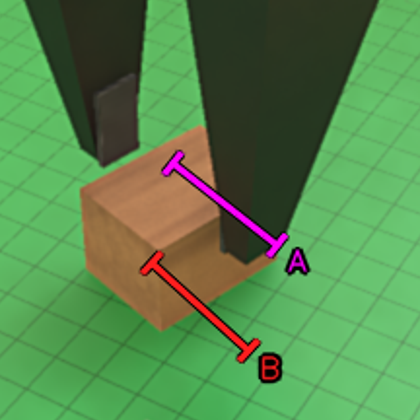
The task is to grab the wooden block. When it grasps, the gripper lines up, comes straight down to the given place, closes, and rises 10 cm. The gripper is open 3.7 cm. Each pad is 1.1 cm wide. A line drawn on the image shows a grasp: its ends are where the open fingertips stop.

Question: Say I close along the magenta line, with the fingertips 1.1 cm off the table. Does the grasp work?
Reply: Yes
